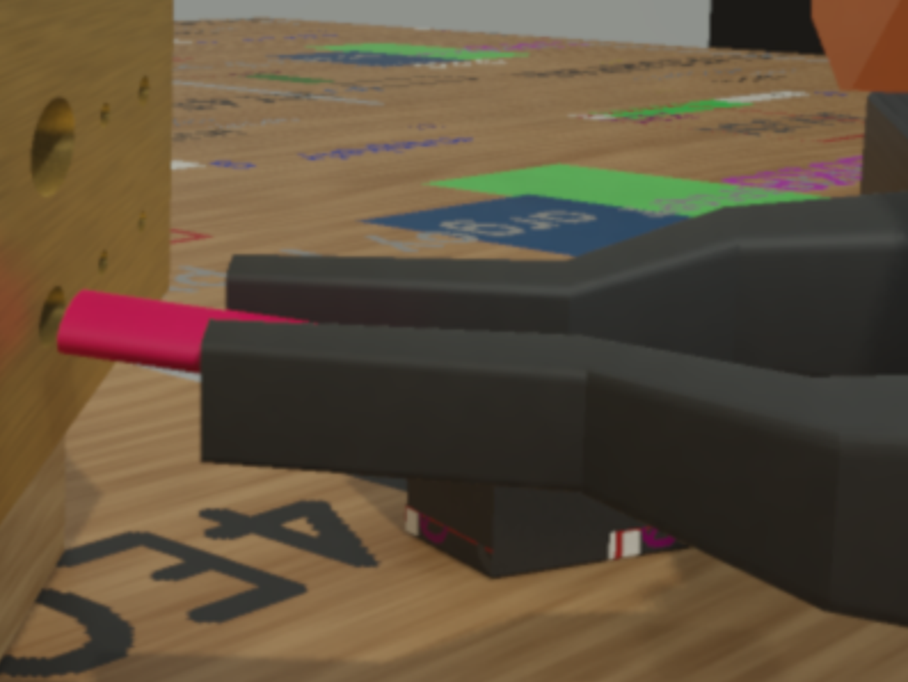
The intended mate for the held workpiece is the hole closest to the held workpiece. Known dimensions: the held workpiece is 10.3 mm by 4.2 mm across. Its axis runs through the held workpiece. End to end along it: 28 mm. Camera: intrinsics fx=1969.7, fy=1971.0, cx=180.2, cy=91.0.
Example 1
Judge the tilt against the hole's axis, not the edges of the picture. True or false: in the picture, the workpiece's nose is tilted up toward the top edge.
True
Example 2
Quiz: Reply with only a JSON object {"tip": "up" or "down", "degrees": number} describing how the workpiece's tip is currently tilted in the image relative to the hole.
{"tip": "up", "degrees": 6}
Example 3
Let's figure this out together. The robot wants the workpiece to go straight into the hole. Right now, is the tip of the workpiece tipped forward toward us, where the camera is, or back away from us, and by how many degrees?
Back away from us, 2 degrees.
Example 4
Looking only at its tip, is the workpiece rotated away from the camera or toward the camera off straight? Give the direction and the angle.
Away from the camera, 2°
